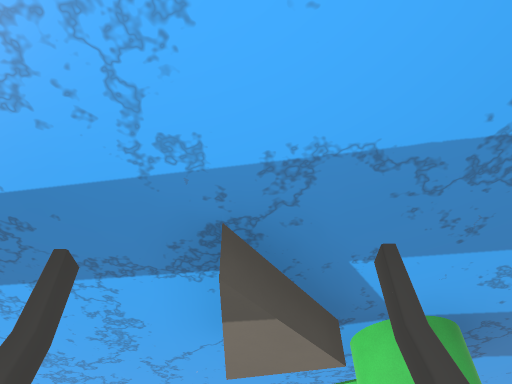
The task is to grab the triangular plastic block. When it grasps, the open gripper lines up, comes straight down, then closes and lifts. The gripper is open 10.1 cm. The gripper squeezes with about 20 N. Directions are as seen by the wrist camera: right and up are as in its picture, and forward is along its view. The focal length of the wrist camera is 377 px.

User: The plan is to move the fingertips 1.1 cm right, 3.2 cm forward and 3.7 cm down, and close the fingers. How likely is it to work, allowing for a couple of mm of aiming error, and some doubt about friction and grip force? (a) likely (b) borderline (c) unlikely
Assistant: c
